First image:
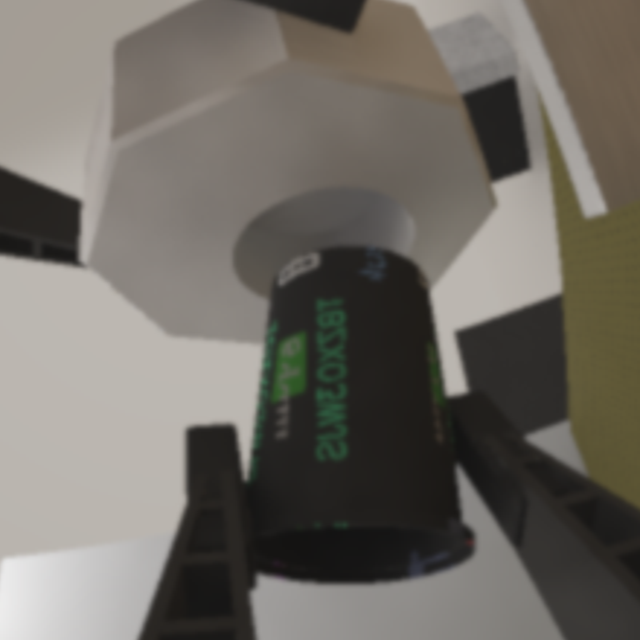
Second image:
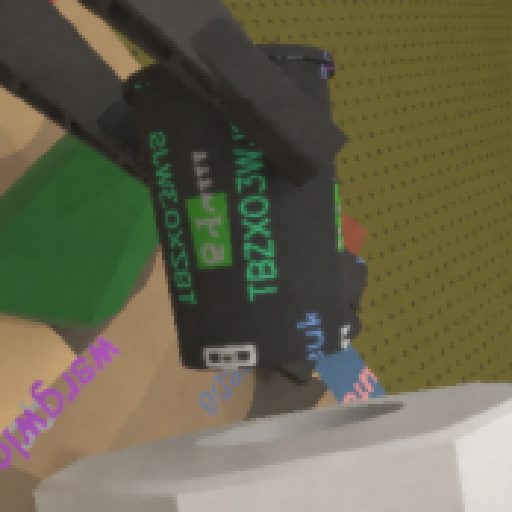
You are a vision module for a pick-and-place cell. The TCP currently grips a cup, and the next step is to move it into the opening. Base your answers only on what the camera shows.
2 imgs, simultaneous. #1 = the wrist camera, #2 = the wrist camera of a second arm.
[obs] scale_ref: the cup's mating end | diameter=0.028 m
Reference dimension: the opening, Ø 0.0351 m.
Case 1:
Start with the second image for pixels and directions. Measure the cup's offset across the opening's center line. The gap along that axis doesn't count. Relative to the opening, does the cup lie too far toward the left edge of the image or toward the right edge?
It lies too far toward the left edge.
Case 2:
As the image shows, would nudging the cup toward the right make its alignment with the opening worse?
No
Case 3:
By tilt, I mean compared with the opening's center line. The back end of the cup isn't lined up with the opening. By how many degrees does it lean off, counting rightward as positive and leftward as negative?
+4.2°
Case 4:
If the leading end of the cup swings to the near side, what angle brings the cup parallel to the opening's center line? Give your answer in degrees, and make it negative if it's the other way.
8.7
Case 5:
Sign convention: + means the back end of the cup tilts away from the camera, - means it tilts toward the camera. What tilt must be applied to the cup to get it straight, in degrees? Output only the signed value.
+8.7
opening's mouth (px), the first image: (324, 251)
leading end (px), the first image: (350, 294)
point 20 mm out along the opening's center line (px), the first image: (344, 341)
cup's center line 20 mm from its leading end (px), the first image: (351, 396)
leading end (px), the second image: (265, 353)
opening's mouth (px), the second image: (300, 423)
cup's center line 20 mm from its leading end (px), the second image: (250, 233)
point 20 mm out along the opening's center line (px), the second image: (278, 304)
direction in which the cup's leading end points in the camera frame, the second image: [0.13, 0.99, 0.04]
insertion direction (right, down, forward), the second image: [0.17, 0.98, -0.13]
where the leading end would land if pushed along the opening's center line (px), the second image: (278, 427)
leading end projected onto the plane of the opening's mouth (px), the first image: (337, 240)
